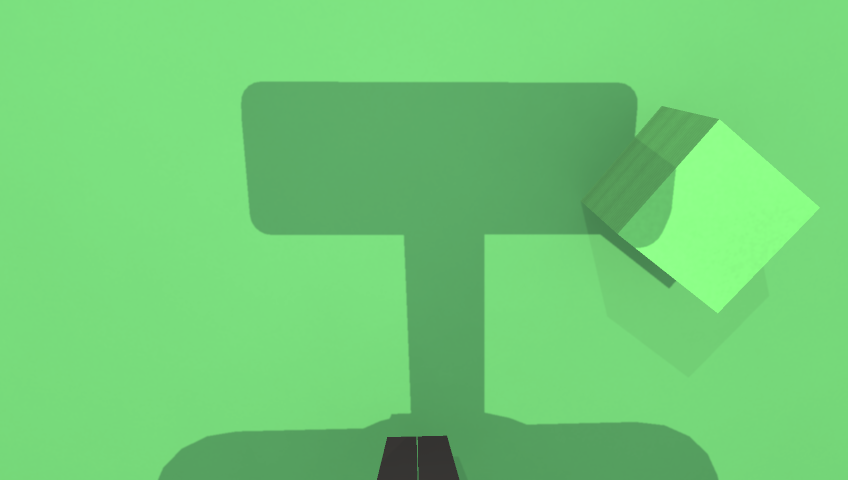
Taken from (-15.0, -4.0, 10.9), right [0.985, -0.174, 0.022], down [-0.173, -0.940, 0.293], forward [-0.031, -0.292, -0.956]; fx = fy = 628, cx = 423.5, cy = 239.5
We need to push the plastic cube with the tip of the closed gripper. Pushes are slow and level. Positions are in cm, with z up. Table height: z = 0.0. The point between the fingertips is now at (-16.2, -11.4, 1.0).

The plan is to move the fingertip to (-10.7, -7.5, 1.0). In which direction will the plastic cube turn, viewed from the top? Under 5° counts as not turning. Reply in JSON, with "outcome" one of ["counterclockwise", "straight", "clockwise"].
{"outcome": "counterclockwise"}
